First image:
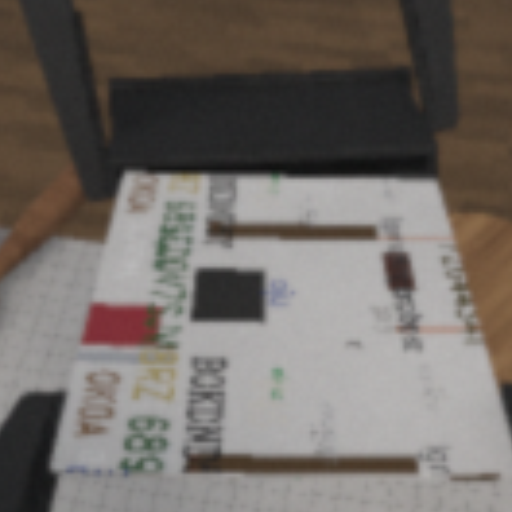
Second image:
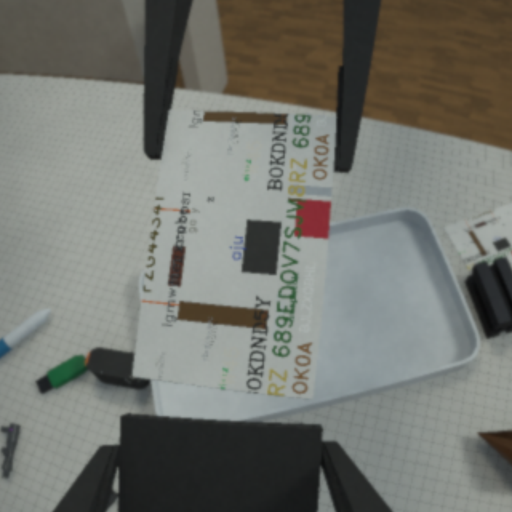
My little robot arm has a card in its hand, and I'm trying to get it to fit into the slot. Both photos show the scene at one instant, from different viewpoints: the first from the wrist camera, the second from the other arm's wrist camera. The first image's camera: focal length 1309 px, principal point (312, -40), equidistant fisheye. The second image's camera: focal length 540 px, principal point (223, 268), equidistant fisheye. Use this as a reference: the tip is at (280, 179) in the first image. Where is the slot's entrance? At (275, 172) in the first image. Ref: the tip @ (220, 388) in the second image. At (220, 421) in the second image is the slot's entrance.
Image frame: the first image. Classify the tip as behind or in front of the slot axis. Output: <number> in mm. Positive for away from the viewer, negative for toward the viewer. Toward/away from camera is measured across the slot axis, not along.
-3
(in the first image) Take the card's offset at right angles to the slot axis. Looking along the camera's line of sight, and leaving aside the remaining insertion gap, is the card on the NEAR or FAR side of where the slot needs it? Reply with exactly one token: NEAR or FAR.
NEAR
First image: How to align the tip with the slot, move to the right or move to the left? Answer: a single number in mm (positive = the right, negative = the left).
-1
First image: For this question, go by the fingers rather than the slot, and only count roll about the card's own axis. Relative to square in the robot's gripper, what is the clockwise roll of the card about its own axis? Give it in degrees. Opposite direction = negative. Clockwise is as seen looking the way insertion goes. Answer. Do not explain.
3
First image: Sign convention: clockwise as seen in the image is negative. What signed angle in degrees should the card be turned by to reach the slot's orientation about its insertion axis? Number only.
3
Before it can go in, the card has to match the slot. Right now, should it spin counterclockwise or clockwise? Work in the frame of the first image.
counterclockwise
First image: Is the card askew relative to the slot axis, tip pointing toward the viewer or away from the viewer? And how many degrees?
away, 1 degree
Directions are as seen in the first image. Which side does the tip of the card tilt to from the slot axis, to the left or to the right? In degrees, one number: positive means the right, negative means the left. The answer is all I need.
4
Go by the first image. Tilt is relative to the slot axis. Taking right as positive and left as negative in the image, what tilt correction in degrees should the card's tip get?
-4°
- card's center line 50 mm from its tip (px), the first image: (283, 323)
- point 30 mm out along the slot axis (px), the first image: (289, 246)
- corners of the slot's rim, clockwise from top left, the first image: (118, 170), (429, 155), (428, 172), (119, 186)
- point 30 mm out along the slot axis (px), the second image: (225, 320)
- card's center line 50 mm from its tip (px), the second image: (239, 221)
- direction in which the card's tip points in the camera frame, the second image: [-0.11, 0.98, -0.14]
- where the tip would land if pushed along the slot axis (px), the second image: (218, 422)
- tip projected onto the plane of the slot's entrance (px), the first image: (276, 157)
